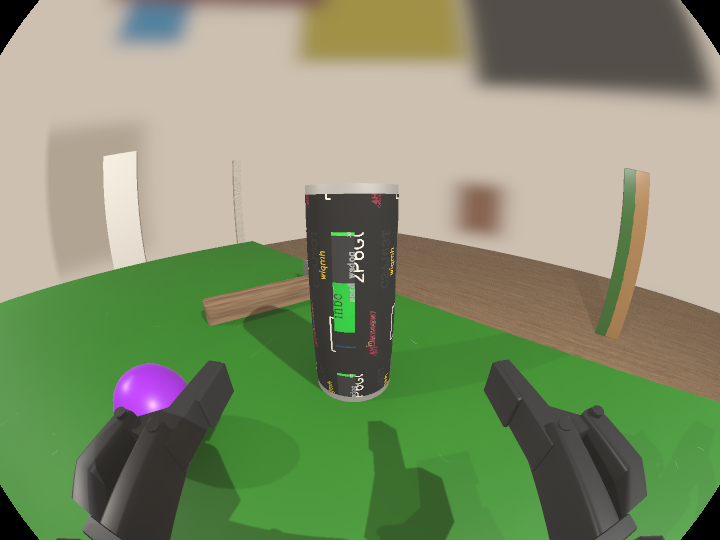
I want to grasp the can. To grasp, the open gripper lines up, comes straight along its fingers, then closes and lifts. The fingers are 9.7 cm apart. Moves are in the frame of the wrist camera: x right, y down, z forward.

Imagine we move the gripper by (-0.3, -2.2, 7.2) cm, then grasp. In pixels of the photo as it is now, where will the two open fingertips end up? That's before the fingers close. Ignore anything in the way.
(277, 299) and (433, 299)

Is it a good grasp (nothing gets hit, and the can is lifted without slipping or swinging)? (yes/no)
yes

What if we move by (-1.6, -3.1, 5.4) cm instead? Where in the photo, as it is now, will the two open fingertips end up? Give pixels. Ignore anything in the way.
(245, 286) and (418, 286)

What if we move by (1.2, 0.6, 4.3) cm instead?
(289, 359) and (470, 355)

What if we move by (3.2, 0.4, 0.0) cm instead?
(313, 394) and (548, 372)

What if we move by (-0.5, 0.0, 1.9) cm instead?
(239, 360) and (458, 362)

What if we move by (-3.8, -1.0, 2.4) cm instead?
(186, 331) and (383, 340)

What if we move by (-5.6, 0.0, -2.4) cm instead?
(95, 371) and (328, 422)

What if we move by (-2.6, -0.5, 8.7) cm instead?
(253, 320) and (392, 322)
